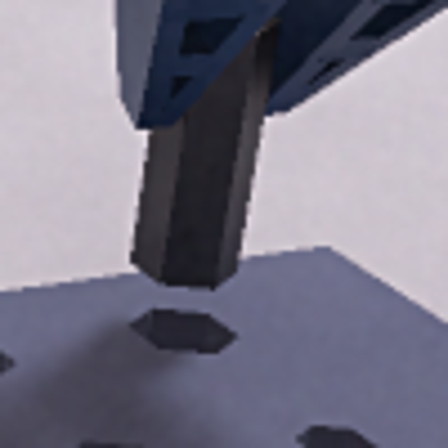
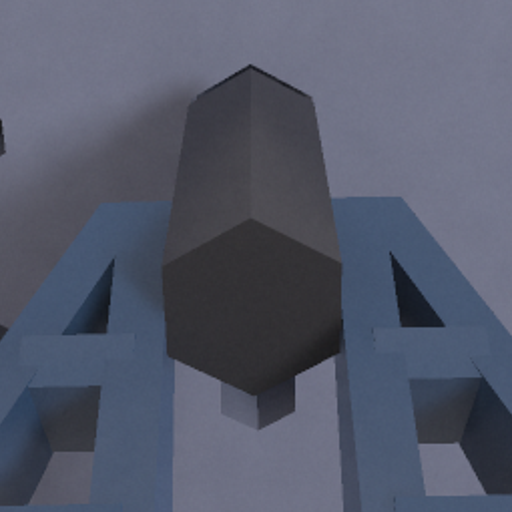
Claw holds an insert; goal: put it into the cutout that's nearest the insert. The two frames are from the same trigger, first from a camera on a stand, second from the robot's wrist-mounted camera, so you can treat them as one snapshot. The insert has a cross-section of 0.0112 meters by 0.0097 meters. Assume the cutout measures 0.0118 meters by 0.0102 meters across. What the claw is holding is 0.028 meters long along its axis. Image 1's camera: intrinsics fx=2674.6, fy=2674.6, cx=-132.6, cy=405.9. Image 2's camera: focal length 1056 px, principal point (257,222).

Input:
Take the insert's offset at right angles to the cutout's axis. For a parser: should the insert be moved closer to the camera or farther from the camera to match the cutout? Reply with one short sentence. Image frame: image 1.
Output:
It should be moved closer to the camera.
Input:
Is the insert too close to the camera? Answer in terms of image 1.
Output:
No.
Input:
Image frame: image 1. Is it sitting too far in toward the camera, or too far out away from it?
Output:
Too far out away from it
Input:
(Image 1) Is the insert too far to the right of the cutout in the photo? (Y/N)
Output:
N
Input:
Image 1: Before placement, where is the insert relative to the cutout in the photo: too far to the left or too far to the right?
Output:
It's too far to the left.
